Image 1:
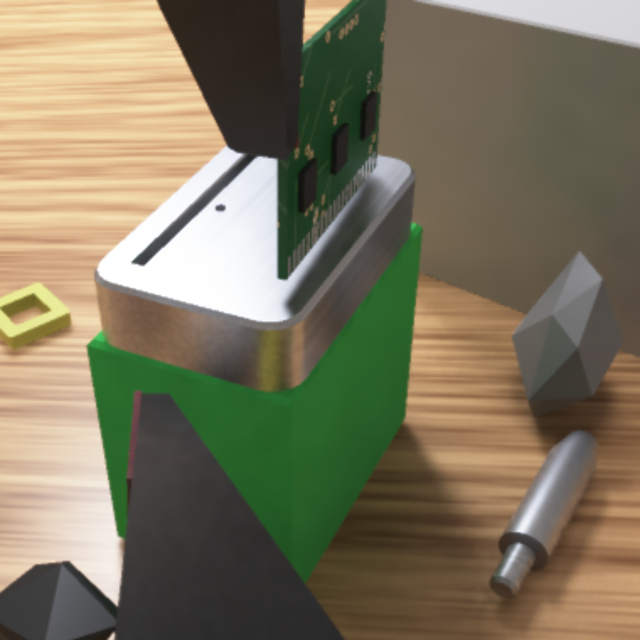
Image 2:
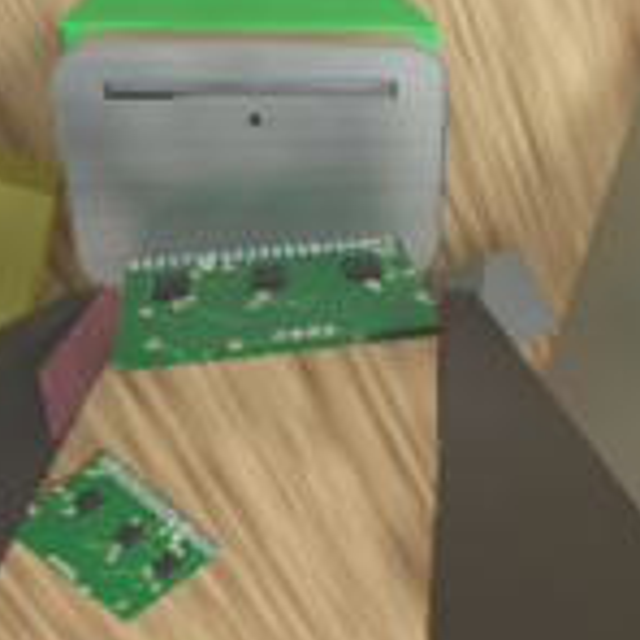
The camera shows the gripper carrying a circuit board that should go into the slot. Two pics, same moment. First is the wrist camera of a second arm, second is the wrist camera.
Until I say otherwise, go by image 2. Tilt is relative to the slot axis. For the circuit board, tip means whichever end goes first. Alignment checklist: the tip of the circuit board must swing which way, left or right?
right
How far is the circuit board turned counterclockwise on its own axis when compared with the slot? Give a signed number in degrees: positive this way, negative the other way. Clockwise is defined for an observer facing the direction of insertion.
2.8
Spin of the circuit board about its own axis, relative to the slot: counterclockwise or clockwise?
Counterclockwise
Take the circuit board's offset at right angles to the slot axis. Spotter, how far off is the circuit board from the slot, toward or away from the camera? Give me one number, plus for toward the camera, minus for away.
-25.5 mm
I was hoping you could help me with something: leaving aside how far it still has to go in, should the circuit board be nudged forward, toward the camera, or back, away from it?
forward
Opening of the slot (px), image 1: (199, 204)
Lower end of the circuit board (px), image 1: (330, 219)
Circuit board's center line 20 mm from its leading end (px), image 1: (334, 107)
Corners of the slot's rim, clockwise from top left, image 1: (131, 262), (248, 151), (258, 153), (143, 265)
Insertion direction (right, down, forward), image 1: [0.09, 0.76, 0.64]
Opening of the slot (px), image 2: (253, 91)
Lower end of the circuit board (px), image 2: (267, 252)
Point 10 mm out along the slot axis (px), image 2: (254, 107)
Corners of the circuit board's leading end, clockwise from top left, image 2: (129, 259), (396, 235), (396, 244), (131, 269)
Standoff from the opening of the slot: 2.0 mm
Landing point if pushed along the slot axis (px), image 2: (266, 247)
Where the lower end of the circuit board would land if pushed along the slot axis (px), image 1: (330, 229)
